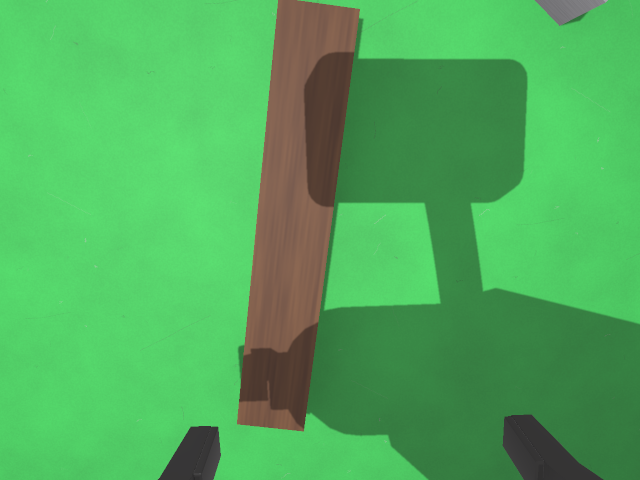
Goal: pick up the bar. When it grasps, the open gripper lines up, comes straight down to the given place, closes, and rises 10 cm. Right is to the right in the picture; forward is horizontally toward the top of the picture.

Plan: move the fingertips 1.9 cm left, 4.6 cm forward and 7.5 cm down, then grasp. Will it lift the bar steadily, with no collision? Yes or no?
Yes

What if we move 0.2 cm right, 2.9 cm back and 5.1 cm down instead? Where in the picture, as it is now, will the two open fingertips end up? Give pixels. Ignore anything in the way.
[253, 422] and [449, 415]

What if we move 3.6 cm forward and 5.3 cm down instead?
[245, 272] and [454, 264]

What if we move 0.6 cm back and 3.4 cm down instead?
[240, 394] and [463, 386]

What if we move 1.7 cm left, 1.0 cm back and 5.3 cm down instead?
[207, 378] and [406, 371]
